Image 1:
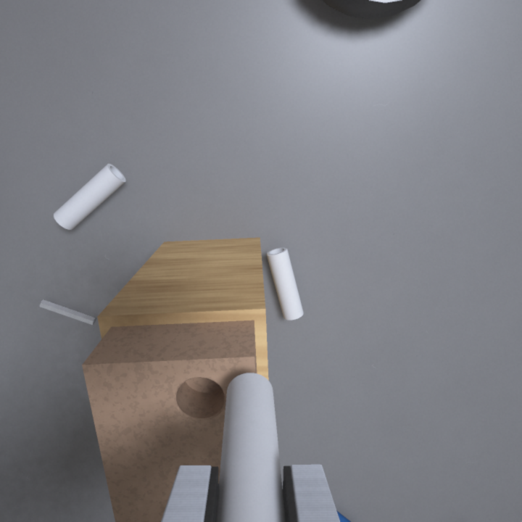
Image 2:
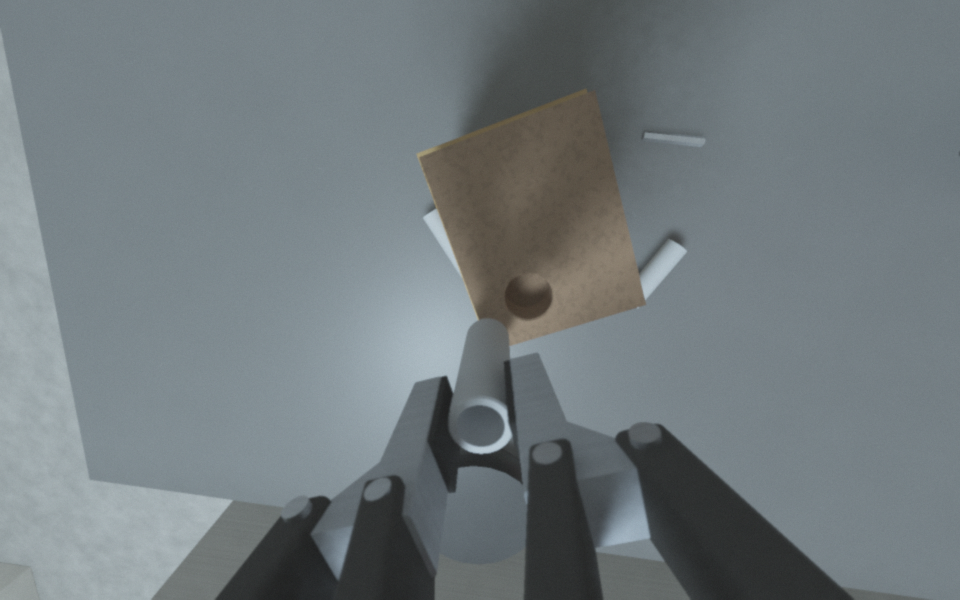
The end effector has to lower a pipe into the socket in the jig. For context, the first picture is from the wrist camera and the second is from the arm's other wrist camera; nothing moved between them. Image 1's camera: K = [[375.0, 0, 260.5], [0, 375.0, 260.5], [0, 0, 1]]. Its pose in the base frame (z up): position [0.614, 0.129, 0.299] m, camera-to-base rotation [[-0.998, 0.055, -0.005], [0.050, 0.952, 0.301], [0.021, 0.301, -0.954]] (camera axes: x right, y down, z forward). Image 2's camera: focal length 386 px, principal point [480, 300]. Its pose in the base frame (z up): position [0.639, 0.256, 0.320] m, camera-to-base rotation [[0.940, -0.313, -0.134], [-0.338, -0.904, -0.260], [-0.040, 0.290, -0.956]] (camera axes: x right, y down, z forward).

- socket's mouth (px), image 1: [200, 399]
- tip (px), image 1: [250, 392]
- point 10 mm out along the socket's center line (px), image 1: [196, 419]
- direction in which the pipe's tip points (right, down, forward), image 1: [-0.03, -0.30, 0.95]
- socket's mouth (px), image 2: [528, 296]
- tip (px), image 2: [487, 338]
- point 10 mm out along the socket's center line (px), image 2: [531, 305]
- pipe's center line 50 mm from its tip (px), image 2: [480, 423]
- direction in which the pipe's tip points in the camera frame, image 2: [0.05, -0.29, 0.96]
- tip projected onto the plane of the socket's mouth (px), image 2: [488, 330]
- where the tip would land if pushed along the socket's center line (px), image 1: [250, 378]

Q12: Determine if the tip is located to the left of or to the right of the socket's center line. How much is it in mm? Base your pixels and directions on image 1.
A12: right, 16.6 mm

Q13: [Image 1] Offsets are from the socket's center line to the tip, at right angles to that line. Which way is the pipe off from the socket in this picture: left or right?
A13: right

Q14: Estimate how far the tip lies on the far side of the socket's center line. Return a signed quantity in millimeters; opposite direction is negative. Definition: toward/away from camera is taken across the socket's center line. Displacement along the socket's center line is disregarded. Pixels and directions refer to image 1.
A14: -10.5

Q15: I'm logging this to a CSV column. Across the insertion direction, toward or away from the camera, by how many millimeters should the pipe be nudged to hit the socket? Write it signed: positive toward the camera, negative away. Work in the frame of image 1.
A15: -10.5
